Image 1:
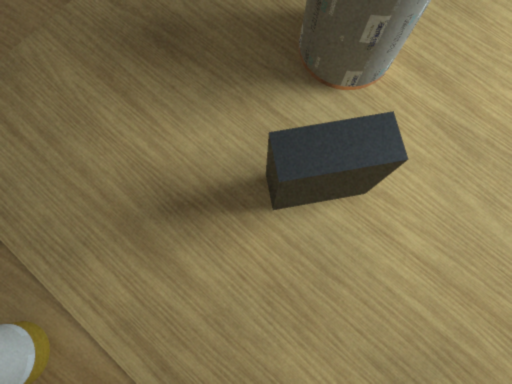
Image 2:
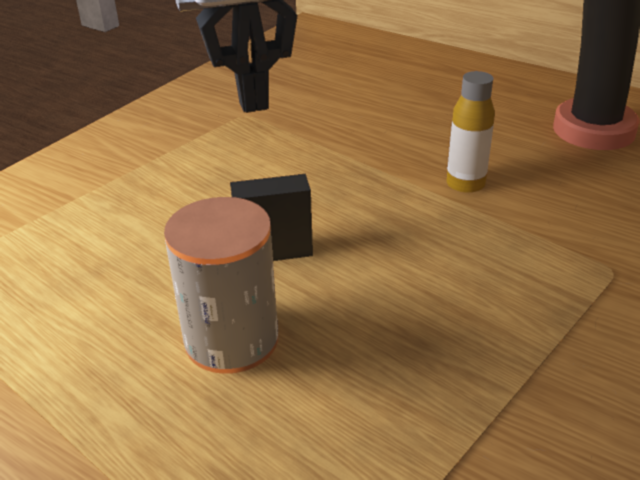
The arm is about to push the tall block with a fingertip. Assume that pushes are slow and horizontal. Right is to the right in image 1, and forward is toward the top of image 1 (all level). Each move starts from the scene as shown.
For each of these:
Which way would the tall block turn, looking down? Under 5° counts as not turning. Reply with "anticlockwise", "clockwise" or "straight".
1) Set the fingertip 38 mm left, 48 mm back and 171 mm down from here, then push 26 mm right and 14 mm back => anticlockwise
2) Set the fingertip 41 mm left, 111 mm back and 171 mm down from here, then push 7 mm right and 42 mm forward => clockwise
